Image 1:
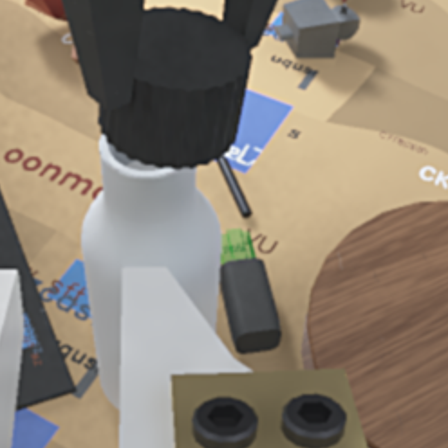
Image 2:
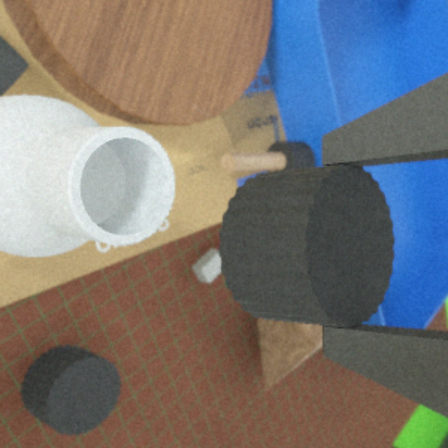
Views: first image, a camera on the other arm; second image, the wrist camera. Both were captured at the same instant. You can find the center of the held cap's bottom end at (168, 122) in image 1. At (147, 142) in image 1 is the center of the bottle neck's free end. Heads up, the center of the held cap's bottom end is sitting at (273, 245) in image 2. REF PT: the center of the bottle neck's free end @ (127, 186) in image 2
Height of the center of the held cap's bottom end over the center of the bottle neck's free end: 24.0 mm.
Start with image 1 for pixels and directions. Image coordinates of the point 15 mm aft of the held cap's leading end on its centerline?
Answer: (175, 63)

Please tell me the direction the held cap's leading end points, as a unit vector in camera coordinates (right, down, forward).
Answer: [-0.07, 0.69, 0.72]

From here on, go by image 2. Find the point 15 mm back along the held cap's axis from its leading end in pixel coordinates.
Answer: (335, 245)

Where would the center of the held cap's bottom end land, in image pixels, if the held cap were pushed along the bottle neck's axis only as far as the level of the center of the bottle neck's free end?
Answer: (194, 231)

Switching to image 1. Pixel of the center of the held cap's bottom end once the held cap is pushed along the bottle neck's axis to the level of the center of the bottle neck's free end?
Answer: (169, 200)

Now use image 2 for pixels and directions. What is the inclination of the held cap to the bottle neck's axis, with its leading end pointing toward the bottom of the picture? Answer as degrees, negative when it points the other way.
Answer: 8

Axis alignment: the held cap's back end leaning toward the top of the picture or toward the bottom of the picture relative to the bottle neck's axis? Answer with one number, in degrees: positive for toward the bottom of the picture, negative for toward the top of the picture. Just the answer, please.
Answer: -8

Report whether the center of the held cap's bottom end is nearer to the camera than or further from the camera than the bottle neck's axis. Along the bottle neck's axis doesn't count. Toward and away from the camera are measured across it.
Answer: Further

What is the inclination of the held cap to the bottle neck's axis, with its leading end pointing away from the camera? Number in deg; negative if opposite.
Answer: 0

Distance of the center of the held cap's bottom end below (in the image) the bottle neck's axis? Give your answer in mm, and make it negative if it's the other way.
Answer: 7.3

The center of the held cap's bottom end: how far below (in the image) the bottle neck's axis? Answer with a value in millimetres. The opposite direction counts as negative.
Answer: 7.3

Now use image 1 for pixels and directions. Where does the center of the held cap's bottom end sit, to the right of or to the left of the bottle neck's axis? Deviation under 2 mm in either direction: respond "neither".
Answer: Right

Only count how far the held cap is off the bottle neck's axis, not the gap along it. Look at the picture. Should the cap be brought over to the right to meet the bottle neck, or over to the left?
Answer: left
